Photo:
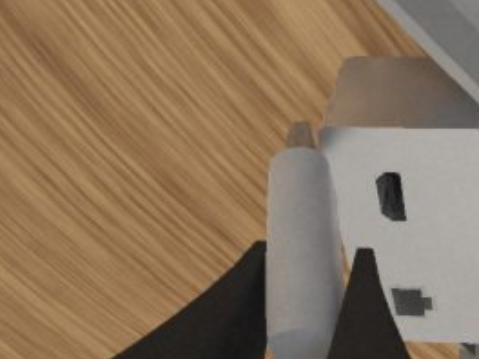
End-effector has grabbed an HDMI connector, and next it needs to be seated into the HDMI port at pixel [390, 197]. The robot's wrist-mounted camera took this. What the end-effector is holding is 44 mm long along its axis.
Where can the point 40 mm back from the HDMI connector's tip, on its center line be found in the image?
(309, 334)
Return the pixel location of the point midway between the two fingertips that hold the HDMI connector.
(318, 257)
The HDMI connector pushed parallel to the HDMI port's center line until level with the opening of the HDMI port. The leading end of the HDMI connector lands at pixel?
(308, 135)
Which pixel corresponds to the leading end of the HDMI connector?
(304, 148)
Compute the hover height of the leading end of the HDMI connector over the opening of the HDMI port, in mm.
4 mm
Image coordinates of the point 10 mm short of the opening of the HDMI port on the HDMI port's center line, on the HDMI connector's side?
(384, 234)
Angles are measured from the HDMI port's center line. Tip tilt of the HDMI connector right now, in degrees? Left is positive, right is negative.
+13.3°
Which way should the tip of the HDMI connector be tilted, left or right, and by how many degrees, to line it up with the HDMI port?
Right, 13.3 degrees
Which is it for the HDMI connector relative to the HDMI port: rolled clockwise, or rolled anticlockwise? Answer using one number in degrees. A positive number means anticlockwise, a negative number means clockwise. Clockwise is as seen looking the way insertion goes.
0.0
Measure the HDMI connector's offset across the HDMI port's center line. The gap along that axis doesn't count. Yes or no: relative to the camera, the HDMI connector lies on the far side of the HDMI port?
No
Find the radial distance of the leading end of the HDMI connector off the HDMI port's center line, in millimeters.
22 mm
